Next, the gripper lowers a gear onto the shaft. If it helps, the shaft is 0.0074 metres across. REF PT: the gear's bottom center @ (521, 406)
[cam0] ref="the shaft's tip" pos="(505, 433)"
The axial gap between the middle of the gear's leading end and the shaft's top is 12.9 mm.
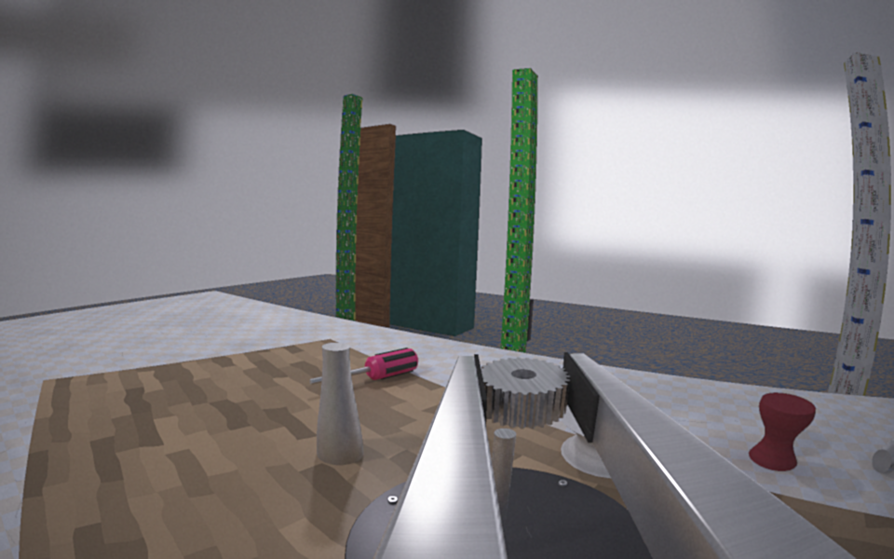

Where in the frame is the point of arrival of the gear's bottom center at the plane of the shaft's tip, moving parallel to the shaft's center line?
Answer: (517, 442)
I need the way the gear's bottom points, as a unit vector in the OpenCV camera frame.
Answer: [-0.01, 0.98, 0.19]
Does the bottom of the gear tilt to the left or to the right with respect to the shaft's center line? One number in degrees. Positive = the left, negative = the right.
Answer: -1
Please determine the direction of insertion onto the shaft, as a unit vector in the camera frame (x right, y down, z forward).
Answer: [-0.04, 0.99, 0.13]
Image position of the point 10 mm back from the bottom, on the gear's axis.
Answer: (523, 377)
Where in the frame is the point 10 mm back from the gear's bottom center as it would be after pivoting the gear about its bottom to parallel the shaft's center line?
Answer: (524, 376)
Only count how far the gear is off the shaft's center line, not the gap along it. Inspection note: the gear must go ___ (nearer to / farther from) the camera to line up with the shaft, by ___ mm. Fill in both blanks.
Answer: Farther from, 5.8 mm
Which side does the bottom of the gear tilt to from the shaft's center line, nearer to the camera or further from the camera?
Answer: further
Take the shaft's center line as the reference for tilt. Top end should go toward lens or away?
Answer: away
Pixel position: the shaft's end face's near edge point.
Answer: (504, 438)
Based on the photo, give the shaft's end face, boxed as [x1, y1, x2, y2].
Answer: [494, 428, 516, 438]
